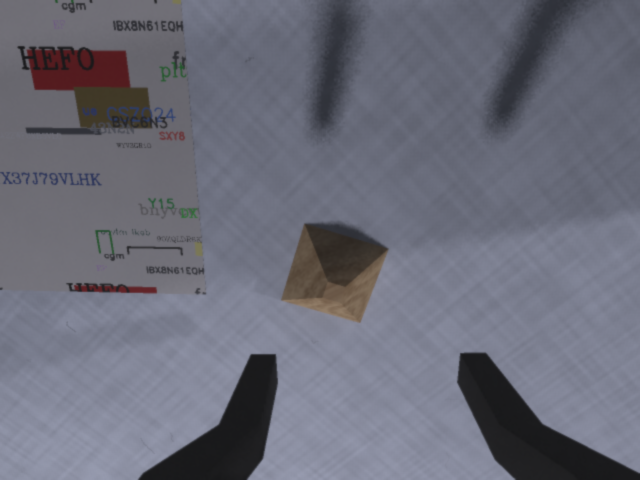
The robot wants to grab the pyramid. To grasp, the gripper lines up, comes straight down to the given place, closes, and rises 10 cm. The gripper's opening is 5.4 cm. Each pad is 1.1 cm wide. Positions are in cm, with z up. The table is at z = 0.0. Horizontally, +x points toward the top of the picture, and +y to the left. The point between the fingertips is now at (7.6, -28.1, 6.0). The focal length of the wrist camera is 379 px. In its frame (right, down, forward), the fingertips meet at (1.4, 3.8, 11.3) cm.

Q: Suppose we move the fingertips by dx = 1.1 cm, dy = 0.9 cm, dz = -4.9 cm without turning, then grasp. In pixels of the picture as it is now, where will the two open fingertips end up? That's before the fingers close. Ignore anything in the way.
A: (269, 272) and (400, 270)

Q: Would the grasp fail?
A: Yes.
